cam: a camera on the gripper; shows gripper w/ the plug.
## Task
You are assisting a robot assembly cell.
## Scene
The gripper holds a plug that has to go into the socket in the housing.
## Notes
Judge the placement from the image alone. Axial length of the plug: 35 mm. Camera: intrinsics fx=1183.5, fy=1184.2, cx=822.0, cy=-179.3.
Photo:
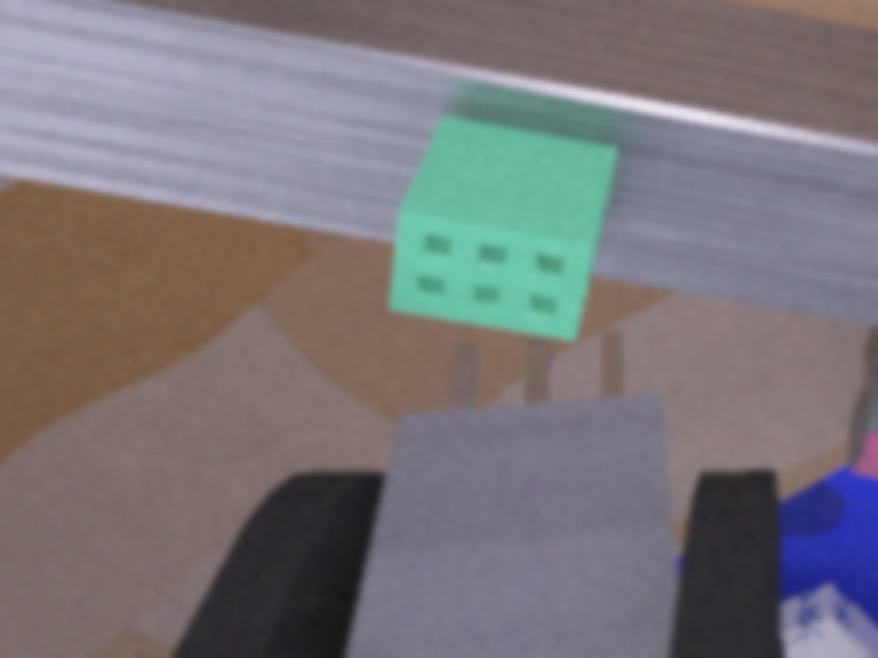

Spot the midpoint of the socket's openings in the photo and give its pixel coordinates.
(489, 277)
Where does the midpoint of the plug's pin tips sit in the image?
(539, 377)
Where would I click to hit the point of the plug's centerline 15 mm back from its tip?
(529, 546)
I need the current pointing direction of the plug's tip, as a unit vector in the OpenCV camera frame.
[-0.19, -0.23, 0.96]
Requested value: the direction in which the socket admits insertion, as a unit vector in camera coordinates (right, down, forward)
[0.01, -0.42, 0.91]
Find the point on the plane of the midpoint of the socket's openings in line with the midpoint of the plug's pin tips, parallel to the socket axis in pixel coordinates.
(589, 192)
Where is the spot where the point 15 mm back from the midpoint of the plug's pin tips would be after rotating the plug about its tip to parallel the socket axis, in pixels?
(484, 586)
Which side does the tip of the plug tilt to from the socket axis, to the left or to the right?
Left
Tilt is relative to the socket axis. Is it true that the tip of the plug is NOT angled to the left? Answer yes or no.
no
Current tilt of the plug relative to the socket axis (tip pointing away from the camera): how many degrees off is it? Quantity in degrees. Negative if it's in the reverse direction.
14
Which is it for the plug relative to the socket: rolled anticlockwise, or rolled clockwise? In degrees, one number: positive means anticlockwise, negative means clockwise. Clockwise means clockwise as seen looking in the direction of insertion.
8
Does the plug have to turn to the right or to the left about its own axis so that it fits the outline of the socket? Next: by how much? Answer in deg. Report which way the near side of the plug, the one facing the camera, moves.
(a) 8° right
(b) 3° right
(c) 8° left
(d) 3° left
a
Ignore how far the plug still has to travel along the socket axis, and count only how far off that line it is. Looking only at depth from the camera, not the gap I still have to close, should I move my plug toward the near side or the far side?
Toward the far side.
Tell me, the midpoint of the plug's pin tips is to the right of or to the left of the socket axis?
Right
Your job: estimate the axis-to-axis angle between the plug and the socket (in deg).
16
